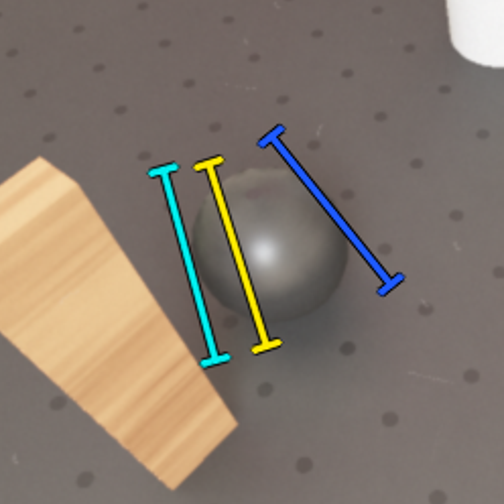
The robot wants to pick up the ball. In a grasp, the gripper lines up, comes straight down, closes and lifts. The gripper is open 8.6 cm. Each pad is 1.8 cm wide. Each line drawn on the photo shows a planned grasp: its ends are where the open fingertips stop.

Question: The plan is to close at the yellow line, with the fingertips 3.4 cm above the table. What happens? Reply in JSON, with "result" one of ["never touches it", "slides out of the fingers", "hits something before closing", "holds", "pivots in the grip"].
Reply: {"result": "holds"}
